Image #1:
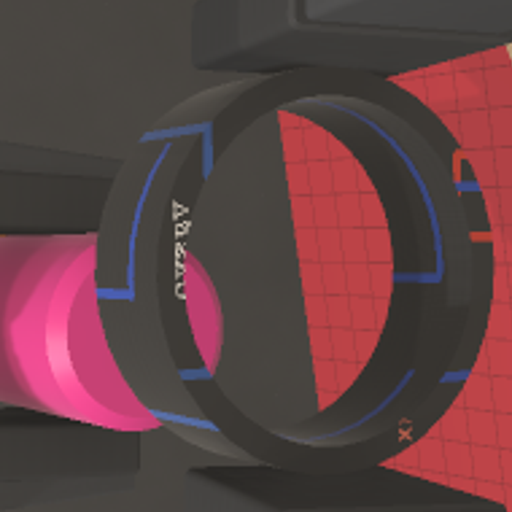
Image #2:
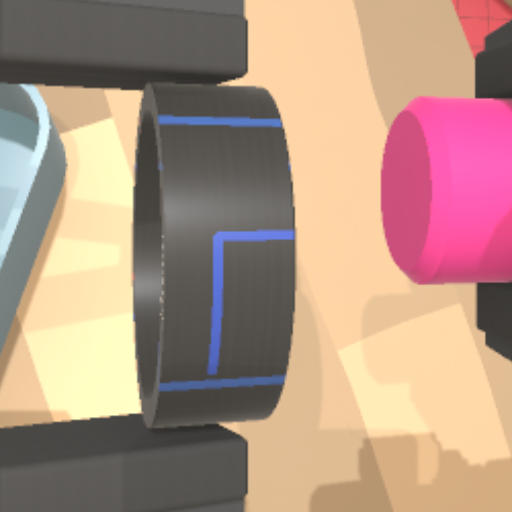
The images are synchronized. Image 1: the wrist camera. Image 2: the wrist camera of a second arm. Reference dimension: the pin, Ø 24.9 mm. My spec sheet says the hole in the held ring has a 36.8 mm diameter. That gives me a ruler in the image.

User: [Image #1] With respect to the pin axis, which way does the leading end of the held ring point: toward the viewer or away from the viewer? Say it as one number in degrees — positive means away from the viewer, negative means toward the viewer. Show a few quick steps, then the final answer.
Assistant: Leading end at (263, 270)
10 mm back along its center line: (313, 270)
If it were straight, that would be at (313, 270)
The difference has a component of 0.1 px away from the viewer
At about 7.72 px/mm, that's 0.1 / 7.72 = 0.0 mm
Its tail end leans asin(0.0 / 10) = 0° that way
Final answer: 0

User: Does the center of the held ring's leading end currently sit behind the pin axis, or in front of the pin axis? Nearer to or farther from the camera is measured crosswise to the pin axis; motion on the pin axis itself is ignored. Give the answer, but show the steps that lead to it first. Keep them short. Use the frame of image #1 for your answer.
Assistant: Image #1: leading end at (263, 270), pin at (144, 332)
Image #2: leading end at (259, 251), pin at (404, 190)
Let g be the gap along the axis, d the offset away from image #1's camera, and s the offset downward in image #1
s ≈ -8.2 mm
In image #1 it looks 12.7 mm out along the axis: 0.47 g + 0.88 d + 0.04 s = 12.7
In image #2 it looks 18.8 mm out along the axis: 0.95 g + 0.32 d - 0.01 s = 18.8
Solving: g = 17.9 mm, d = 5.2 mm
Final answer: behind

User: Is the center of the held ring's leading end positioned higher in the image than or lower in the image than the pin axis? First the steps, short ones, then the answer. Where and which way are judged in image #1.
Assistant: Leading end at (263, 270), pin at (144, 332)
Gap along the axis ≈ 18.0 mm
Pushed straight on, it lands at (185, 268)
Its miss has a component of 66.0 px toward the top of the picture
Scale that way ≈ 8.04 px/mm
Offset = 66.0 / 8.04 = 8.2 mm
Final answer: higher
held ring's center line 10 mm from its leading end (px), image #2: (181, 253)
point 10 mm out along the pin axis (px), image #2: (330, 190)
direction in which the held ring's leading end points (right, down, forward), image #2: [0.93, 0.00, 0.36]
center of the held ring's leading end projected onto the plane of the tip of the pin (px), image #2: (391, 249)

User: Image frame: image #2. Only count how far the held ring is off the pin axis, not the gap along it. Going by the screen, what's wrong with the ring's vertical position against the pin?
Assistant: It's low

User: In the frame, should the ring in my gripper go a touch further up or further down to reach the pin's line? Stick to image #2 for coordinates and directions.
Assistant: up
